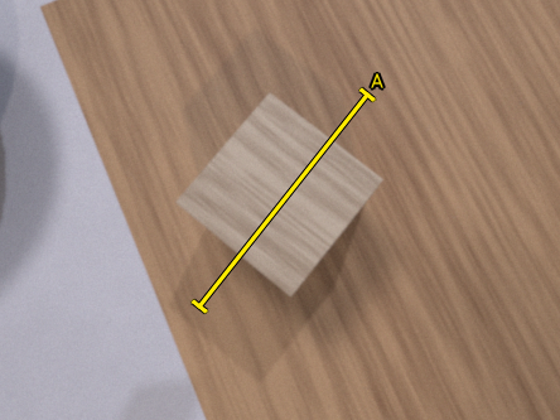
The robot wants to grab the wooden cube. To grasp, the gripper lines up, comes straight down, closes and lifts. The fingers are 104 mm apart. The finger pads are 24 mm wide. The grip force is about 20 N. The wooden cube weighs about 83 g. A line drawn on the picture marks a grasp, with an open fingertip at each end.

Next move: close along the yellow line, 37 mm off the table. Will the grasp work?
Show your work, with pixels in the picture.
Open fingertips: [199, 306] and [367, 94]
Way in: clear.
The fingers overlap it by 15 mm from their tips.
Width at the pads: 51 mm
Once gripped, the pads press on it head-on.
Weight: about 83 g
Center of mass: [284, 203], 1 mm horizontally from the middle of where it's gripped
The pads can hold that.
Answer: Yes
